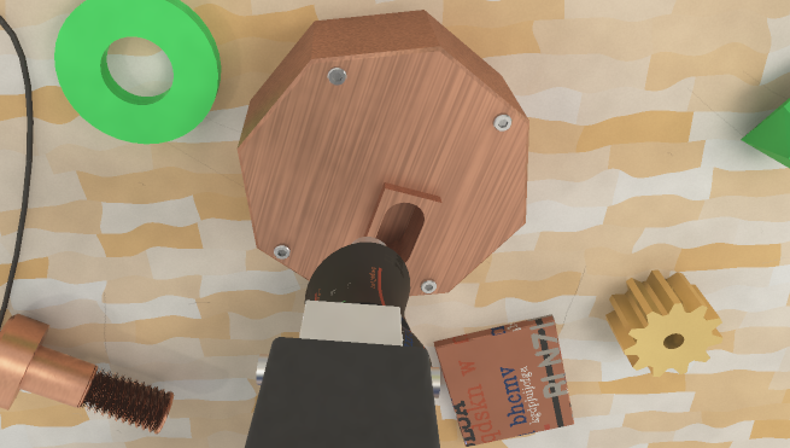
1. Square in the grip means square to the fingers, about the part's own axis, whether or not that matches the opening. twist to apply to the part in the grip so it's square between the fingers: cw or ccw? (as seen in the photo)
ccw

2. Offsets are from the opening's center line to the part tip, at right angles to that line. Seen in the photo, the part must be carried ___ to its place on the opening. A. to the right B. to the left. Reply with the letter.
A

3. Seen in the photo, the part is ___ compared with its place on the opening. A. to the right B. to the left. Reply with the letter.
B

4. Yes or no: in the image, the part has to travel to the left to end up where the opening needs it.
No

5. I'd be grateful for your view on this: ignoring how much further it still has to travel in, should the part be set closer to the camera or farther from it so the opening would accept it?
farther

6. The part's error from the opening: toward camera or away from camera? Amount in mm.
Toward camera, 3.4 mm.

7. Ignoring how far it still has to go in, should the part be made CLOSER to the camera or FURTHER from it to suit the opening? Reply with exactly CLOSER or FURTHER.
FURTHER

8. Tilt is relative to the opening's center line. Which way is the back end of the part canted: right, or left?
It's canted left.

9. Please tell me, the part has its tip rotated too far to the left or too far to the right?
Too far to the right.

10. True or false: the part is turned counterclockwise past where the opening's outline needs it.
False

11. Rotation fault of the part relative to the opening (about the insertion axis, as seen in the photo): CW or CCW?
CW

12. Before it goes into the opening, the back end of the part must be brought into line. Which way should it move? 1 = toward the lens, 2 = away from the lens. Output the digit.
2
